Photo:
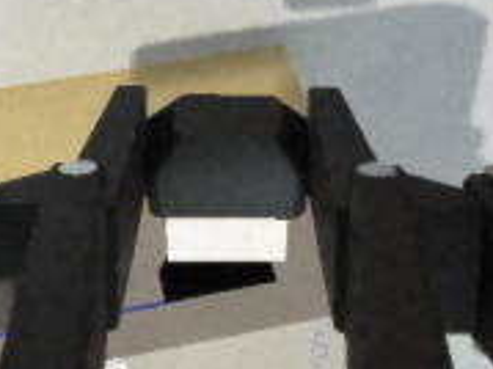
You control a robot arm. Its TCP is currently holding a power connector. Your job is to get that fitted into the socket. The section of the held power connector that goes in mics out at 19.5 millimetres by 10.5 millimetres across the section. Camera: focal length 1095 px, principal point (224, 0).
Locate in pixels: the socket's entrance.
(214, 266)

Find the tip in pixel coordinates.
(226, 236)

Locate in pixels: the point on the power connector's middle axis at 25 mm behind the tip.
(227, 135)

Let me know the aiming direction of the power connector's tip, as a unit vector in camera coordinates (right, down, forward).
[0.00, 0.77, 0.64]

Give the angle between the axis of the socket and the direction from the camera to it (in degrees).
37°

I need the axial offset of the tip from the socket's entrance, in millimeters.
10.6 mm

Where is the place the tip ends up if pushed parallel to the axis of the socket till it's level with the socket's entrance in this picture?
(226, 273)

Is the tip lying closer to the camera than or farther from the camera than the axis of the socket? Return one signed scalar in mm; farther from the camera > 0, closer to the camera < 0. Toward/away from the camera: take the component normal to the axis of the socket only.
-1.6

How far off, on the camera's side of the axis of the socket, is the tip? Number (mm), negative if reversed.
1.6

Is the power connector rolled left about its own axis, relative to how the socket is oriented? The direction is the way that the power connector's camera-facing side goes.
yes

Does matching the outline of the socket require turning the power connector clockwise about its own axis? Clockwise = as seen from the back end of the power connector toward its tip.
no

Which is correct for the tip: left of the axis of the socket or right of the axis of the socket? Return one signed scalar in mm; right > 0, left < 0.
2.1

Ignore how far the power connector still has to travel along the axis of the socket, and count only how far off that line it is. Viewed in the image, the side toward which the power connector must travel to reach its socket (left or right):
Left
